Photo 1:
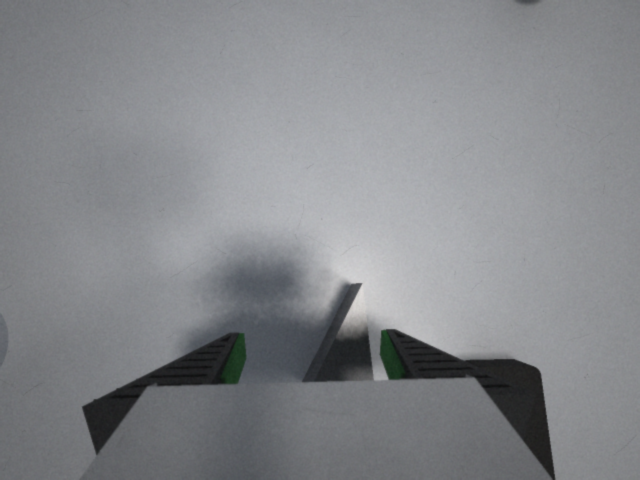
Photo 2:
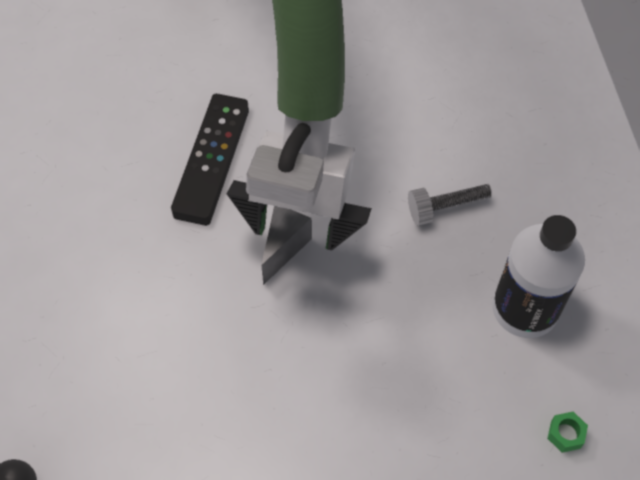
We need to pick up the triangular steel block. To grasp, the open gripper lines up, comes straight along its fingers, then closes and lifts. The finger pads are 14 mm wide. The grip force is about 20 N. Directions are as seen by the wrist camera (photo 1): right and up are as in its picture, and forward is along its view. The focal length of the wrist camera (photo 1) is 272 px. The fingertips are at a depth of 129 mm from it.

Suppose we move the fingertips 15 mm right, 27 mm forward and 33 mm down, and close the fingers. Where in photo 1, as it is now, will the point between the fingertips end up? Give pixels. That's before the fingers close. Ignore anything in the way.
(340, 383)

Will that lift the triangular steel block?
Yes

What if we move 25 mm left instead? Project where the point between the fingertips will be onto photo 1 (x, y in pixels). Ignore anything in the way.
(259, 343)

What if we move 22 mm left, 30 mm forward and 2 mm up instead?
(276, 320)
